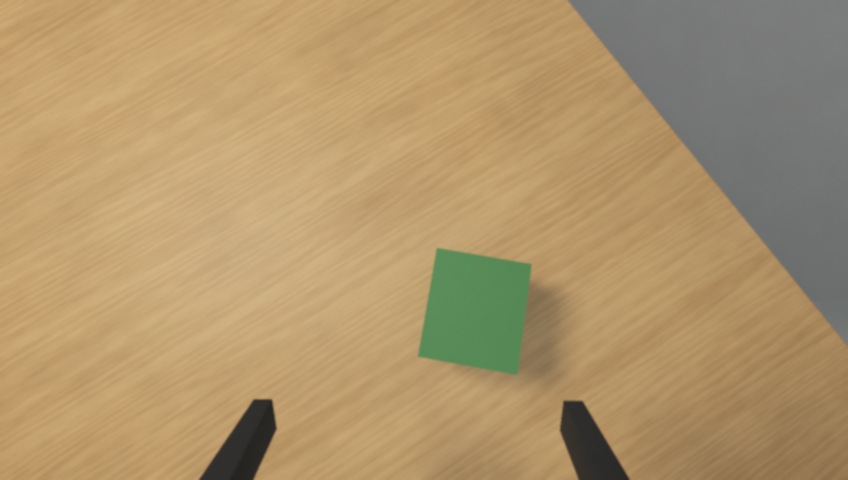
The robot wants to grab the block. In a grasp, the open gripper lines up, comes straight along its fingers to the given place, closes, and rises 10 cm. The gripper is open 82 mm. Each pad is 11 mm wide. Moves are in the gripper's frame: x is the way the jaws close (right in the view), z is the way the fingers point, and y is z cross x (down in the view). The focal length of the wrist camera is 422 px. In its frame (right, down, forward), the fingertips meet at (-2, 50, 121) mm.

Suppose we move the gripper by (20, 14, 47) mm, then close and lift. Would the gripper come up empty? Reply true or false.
true

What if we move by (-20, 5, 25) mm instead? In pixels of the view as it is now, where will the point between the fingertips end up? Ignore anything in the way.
(362, 374)

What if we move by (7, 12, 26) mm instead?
(438, 389)
